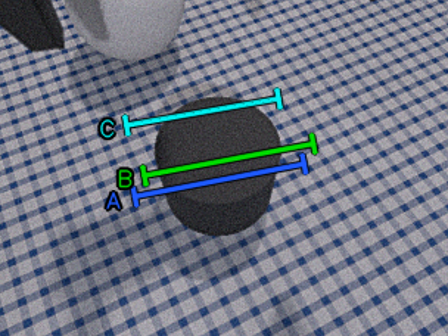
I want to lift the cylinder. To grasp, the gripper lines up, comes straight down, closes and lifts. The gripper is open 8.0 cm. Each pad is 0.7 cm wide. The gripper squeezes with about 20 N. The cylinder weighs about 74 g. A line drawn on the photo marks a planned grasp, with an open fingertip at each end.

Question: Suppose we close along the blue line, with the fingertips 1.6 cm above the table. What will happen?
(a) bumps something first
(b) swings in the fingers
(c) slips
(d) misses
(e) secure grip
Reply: e
